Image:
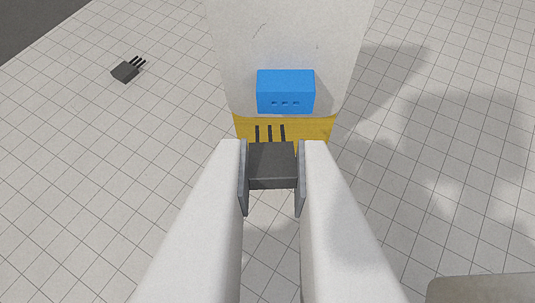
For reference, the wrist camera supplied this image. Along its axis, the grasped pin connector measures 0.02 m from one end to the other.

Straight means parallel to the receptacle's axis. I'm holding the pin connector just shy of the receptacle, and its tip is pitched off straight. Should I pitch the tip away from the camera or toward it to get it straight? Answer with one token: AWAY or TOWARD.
TOWARD
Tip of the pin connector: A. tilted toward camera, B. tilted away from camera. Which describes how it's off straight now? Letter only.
B
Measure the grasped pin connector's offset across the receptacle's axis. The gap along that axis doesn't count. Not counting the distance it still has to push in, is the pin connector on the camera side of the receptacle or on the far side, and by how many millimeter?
On the camera side, 6.3 mm.
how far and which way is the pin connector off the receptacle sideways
4.7 mm left
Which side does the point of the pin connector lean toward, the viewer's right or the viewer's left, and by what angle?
The viewer's left, 4°
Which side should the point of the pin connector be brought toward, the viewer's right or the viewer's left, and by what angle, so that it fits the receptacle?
The viewer's right, 4°
